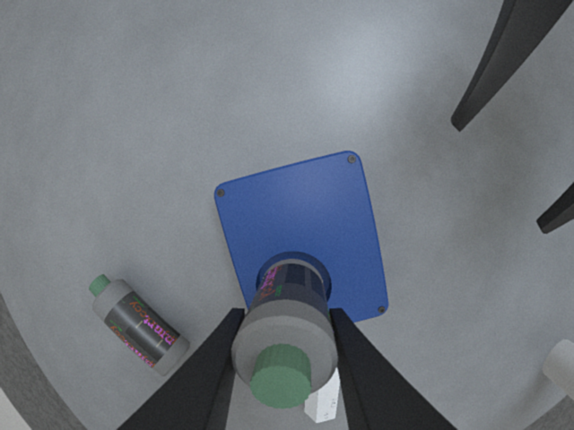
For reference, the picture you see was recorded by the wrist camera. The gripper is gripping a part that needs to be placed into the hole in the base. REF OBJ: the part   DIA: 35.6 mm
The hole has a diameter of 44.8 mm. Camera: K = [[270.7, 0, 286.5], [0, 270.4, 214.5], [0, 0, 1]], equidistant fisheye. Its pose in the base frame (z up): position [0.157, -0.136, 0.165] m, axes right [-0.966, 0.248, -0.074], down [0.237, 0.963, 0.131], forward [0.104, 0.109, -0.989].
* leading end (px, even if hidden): (292, 287)
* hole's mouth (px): (293, 287)
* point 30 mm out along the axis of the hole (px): (290, 311)
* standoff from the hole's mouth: 2.5 mm
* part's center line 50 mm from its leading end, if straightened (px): (285, 334)
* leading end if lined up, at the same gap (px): (293, 289)
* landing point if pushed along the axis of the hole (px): (292, 286)
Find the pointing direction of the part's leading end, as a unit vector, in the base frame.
[0.02, 0.03, -1.00]
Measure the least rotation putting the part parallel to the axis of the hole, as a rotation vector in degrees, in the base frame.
[-2, 1, 0]
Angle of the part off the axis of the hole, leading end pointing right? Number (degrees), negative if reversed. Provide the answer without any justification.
-1
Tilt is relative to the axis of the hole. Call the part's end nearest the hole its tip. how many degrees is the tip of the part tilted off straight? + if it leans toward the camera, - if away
-2°
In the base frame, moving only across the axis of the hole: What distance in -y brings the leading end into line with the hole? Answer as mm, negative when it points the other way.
-1.1
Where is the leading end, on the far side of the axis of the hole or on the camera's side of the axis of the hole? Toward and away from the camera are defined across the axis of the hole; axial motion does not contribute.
camera's side
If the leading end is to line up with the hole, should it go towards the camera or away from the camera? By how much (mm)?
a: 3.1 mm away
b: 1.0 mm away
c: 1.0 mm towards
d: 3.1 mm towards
b
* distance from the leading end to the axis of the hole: 1.2 mm
